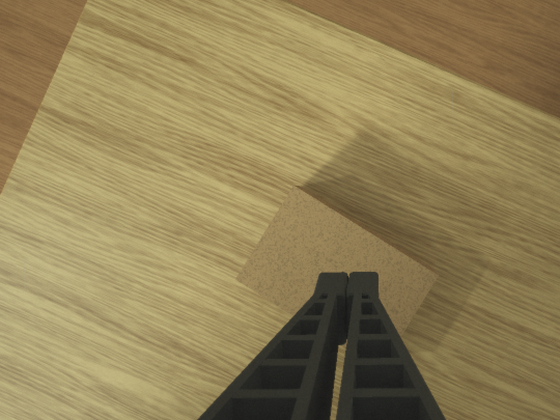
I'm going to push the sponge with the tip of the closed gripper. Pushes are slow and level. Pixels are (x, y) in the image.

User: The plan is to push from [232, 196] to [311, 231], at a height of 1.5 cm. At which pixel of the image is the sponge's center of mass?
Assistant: [338, 273]

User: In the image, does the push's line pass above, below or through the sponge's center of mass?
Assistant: Above it

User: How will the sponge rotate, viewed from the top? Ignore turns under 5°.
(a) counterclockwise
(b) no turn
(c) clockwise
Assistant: c
